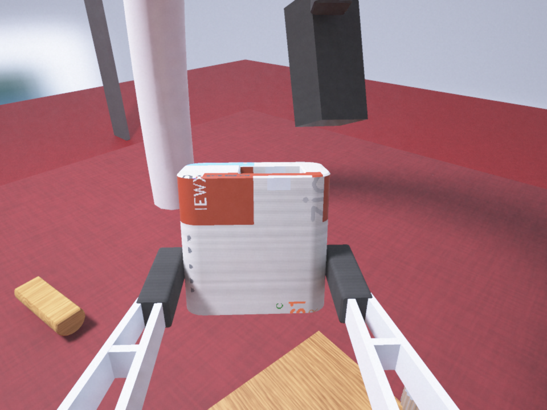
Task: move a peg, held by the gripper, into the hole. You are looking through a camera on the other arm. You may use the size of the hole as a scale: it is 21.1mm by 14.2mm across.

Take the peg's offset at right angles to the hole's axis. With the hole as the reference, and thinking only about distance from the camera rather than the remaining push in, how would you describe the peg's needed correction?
Closer to the camera
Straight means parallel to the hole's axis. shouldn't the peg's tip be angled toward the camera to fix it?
no
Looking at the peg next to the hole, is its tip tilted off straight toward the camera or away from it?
Its tip is tilted off toward the camera.
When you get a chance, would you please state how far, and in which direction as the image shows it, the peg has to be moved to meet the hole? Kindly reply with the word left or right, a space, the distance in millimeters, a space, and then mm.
left 20 mm
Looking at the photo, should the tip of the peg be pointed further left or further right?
It should be pointed further left.
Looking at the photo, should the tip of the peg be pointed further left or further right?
It should be pointed further left.
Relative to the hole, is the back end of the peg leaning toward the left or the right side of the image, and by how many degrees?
Toward the left side, 7 degrees
